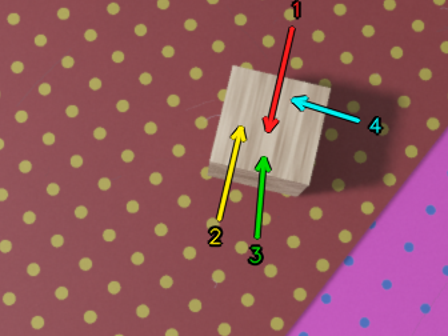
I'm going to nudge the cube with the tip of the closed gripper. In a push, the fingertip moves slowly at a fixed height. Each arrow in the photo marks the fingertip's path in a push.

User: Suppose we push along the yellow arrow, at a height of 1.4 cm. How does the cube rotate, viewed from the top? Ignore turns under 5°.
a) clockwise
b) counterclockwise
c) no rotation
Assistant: a
